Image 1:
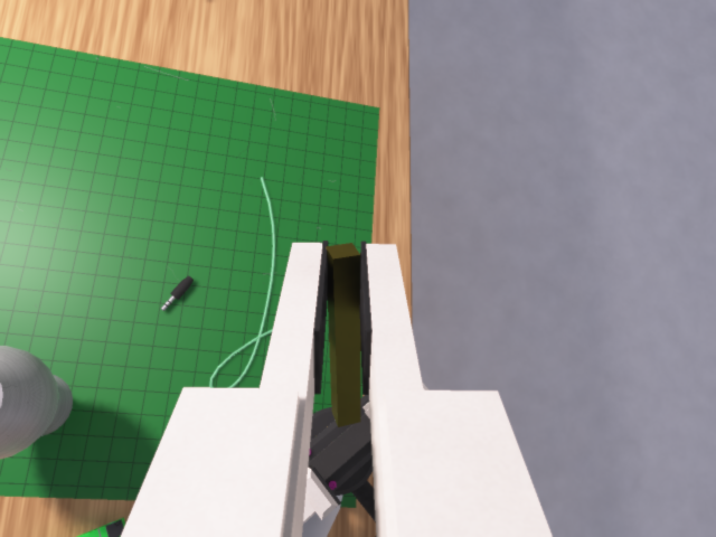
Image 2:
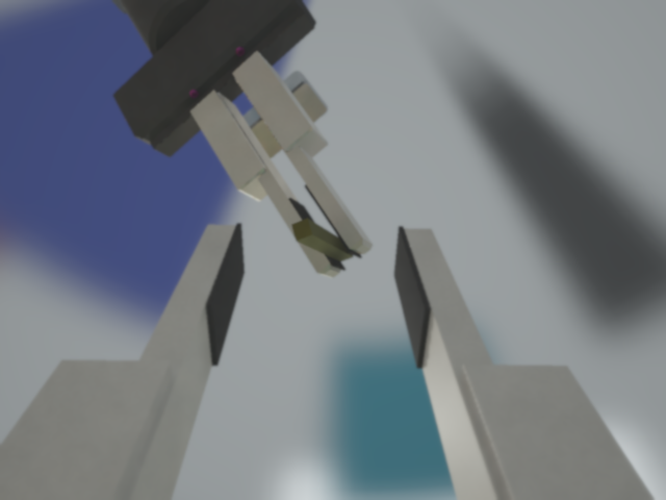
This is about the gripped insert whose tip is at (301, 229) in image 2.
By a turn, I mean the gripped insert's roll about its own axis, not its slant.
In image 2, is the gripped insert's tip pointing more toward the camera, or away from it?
toward

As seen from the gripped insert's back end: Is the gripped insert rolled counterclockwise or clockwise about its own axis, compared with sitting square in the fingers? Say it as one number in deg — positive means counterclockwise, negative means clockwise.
17
